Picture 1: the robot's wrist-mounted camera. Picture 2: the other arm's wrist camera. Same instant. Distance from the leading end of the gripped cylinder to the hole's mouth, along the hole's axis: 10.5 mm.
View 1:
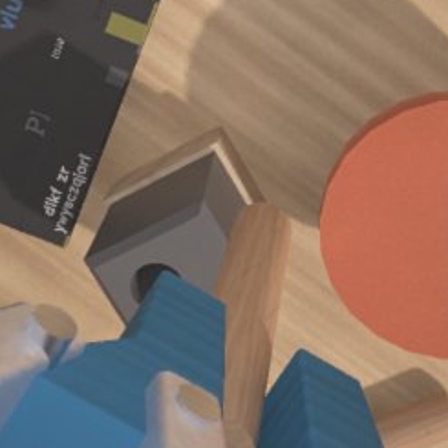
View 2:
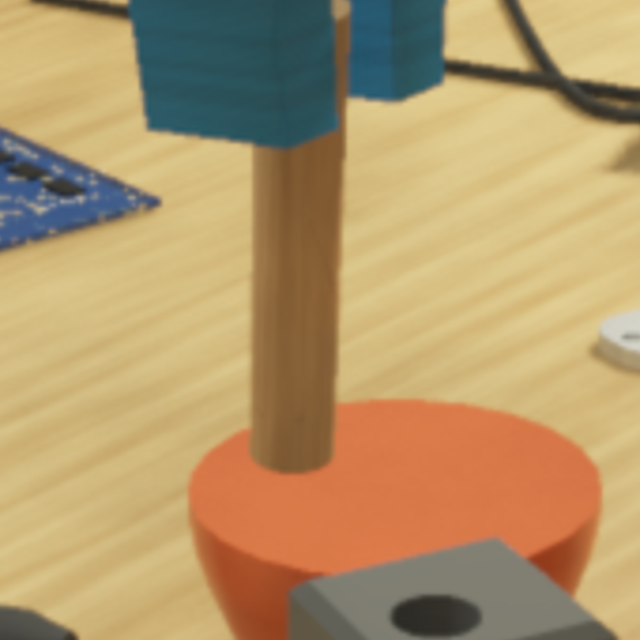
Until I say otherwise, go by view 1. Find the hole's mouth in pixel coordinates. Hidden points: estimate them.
(157, 287)
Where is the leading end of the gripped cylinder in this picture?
(262, 229)
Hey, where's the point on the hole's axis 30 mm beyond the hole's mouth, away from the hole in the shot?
(129, 382)
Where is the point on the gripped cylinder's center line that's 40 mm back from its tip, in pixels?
(228, 374)
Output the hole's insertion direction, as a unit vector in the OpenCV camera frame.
[0.08, -0.22, 0.97]
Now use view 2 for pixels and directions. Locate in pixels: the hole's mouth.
(435, 616)
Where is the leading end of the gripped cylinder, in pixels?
(292, 452)
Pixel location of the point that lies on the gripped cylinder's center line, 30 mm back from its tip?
(297, 216)
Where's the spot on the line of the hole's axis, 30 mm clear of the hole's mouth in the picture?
(439, 368)
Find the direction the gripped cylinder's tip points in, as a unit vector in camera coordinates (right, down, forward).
[0.02, 0.79, 0.61]
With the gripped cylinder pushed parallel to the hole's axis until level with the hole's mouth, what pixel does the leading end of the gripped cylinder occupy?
(293, 532)
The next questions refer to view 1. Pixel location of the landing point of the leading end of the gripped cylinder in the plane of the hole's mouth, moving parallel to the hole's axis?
(264, 204)
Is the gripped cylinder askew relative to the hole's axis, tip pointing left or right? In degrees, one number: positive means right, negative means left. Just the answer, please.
4
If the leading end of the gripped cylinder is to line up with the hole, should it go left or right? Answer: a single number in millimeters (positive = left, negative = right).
17
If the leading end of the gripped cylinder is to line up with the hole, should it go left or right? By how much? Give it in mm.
left, 17 mm
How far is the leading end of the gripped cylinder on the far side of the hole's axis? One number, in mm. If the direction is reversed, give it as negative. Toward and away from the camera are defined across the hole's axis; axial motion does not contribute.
-21
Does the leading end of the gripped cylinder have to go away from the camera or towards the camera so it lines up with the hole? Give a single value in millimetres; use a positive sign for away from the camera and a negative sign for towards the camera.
21
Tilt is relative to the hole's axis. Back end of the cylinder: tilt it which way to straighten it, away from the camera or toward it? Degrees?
Toward the camera, 3°
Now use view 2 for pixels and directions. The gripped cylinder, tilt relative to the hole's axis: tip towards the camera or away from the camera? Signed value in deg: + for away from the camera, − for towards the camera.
5
